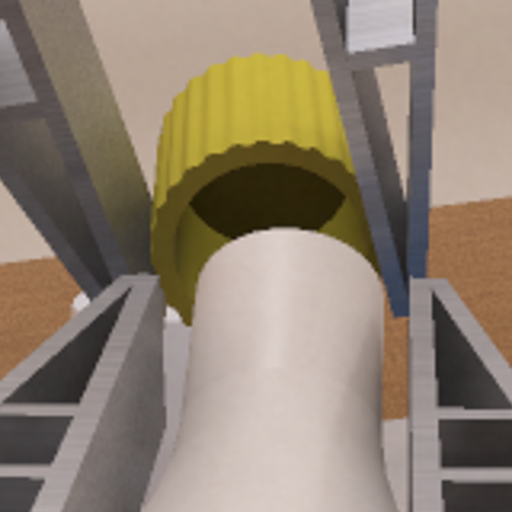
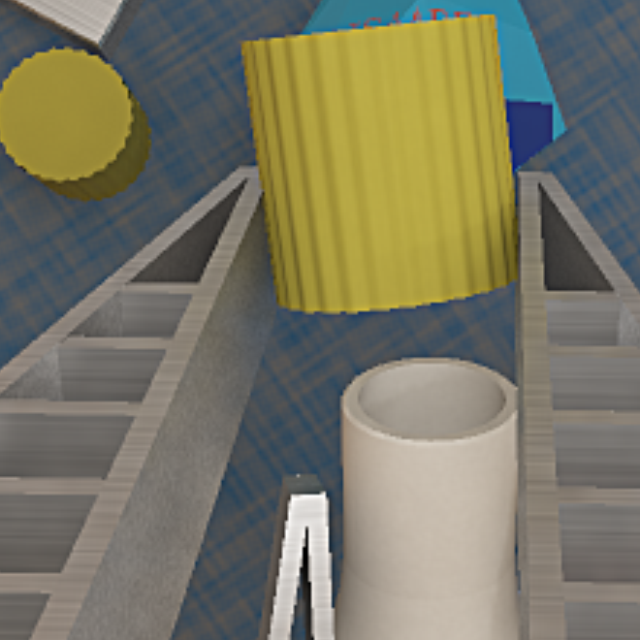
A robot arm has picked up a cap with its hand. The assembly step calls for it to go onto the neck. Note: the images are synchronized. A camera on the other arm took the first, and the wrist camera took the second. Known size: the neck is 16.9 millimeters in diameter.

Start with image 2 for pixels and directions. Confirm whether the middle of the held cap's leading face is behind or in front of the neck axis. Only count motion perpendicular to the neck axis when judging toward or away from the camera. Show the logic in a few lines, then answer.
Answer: Image 2: leading end at (400, 286), neck at (432, 397)
Image 1: leading end at (270, 251), neck at (290, 296)
Let g be the gap along the axis, d the offset away from image 2's camera, and s the offset to the right in image 2
s ≈ -3.1 mm
In image 2 it looks 10.3 mm out along the axis: 0.88 g + 0.48 d + 0.01 s = 10.3
In image 1 it looks 4.1 mm out along the axis: 0.69 g - 0.7 d + 0.17 s = 4.1
Solving: g = 10.0 mm, d = 3.2 mm
Answer: behind
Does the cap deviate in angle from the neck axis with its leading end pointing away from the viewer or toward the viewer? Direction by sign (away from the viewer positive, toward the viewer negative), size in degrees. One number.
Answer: -15
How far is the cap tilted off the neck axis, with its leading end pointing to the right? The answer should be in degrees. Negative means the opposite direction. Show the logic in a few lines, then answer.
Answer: Leading end at (400, 286)
20 mm back along its center line: (373, 69)
If it were straight, that would be at (401, 78)
The difference has a component of 29.1 px to the left
At about 11.27 px/mm, that's 29.1 / 11.27 = 2.6 mm
Its tail end leans asin(2.6 / 20) = 7° that way, so its leading end points to the right
Answer: +7
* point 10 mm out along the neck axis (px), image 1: (295, 223)
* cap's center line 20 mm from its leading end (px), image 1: (266, 168)
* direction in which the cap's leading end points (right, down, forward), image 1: [0.12, 0.52, -0.85]
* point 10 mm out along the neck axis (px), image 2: (433, 301)
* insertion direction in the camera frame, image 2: [-0.03, 0.90, 0.43]
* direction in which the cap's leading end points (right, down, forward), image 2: [0.11, 0.98, 0.18]
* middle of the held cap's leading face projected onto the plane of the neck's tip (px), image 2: (399, 380)
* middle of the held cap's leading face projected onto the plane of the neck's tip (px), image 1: (264, 324)
